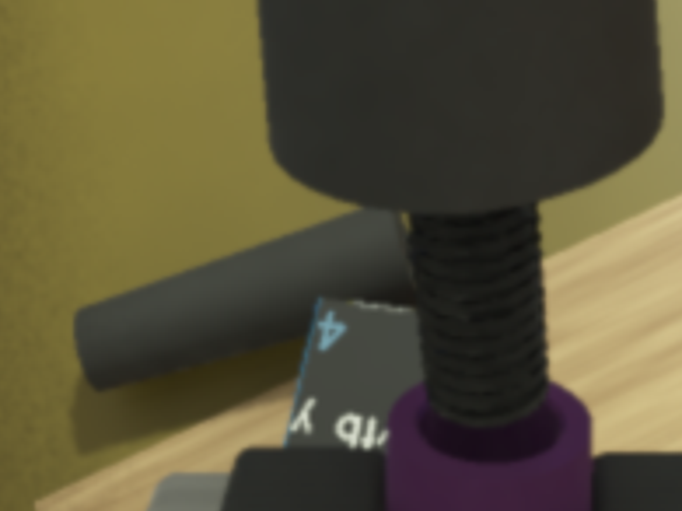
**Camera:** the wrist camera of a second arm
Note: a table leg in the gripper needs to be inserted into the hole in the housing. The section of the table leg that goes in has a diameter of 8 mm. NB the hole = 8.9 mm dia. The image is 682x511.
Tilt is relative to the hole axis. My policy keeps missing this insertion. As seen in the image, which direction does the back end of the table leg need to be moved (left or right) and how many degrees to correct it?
Right, 4.7 degrees
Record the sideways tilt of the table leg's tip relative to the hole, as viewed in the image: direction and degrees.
Right, 4.7°
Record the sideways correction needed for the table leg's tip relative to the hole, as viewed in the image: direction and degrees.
Left, 4.7°
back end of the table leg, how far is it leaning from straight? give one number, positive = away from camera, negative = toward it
-5.8°
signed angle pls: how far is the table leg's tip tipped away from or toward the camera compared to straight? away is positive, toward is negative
+5.8°
